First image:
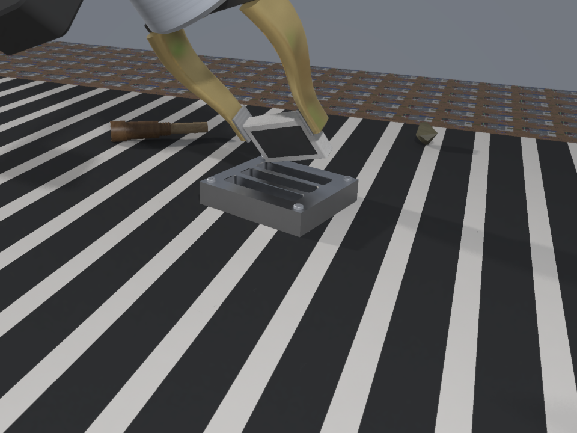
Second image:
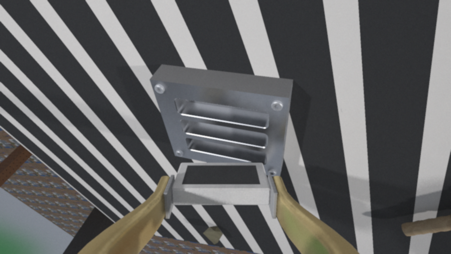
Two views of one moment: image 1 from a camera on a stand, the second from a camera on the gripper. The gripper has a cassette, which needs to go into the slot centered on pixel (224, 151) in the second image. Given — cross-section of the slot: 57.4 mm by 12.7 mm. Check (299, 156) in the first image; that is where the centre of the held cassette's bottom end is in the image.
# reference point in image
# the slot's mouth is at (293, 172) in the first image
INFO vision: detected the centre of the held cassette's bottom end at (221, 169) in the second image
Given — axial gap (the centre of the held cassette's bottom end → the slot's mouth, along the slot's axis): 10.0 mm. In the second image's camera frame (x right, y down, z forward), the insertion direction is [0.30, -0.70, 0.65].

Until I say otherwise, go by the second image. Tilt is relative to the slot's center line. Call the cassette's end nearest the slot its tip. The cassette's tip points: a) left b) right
a

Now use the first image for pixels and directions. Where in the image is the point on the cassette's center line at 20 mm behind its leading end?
(285, 134)

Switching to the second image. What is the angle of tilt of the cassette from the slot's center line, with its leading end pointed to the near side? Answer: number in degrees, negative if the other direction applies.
-33

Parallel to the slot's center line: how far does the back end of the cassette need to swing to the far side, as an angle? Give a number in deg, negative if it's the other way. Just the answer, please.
33

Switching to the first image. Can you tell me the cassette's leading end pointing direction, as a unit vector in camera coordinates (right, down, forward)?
[0.48, 0.68, 0.55]

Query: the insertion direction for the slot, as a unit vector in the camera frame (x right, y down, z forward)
[-0.04, 0.91, 0.42]

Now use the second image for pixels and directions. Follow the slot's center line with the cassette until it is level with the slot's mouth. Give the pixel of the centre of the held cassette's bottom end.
(226, 157)

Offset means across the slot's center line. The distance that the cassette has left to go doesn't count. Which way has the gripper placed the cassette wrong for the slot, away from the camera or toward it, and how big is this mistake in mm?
Away from the camera, 6.9 mm.

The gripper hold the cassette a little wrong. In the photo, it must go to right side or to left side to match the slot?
Left side

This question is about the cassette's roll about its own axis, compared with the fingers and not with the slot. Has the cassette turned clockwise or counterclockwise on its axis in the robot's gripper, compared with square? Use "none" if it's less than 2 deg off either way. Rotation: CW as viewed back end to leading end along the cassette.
none

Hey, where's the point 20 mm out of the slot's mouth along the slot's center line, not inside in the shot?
(215, 174)

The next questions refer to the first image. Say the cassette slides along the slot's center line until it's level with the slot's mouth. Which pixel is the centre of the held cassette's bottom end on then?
(298, 169)

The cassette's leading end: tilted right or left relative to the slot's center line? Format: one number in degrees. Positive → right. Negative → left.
30

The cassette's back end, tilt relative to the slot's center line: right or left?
Left
